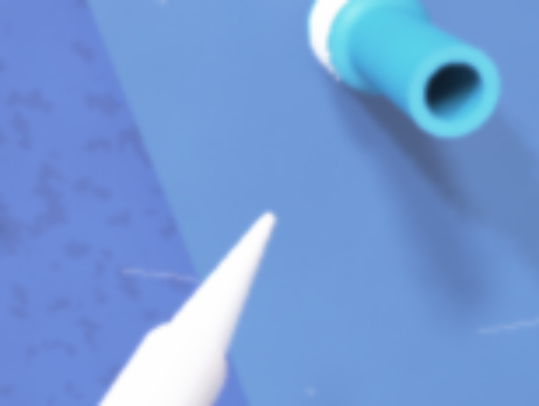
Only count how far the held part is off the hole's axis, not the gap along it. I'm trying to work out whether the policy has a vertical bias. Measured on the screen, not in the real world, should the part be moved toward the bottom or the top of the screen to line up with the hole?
Top
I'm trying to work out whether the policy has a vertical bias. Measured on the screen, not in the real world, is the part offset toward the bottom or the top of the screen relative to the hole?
Bottom
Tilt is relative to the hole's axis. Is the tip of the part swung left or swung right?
It's swung right.
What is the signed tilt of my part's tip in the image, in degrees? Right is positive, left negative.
17°
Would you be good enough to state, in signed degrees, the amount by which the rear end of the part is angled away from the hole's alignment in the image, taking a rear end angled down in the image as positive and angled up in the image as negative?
+5°
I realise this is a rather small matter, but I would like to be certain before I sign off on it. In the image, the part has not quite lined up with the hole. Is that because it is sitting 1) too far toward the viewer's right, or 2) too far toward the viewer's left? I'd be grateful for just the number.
2
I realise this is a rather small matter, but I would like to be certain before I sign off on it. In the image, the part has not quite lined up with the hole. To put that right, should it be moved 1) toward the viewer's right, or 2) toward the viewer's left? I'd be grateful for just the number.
1
